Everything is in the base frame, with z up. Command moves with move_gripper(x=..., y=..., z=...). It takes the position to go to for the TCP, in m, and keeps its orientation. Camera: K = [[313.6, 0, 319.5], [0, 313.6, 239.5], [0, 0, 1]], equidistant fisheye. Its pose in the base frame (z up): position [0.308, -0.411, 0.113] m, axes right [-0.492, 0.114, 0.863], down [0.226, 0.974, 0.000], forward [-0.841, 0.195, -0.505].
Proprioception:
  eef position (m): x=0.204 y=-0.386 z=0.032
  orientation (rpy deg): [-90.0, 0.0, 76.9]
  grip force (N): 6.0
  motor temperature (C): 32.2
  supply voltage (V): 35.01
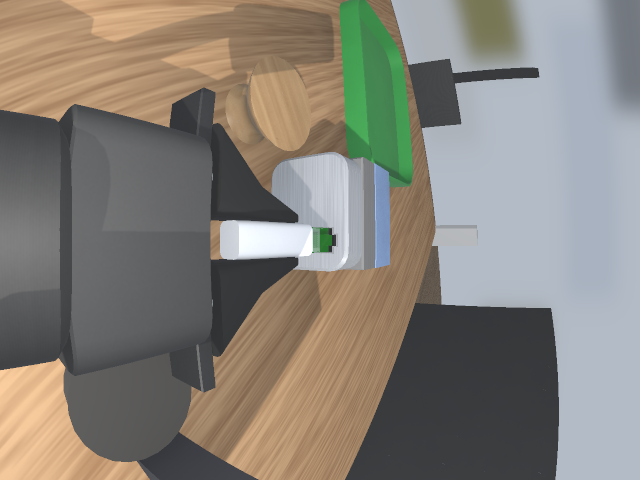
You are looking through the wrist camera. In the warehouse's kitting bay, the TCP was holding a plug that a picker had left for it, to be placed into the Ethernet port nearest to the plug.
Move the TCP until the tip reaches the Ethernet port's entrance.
move_gripper(x=0.202, y=-0.385, z=0.032)

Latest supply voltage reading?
35.01 V

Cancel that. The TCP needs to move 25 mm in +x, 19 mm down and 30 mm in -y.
move_gripper(x=0.229, y=-0.416, z=0.013)
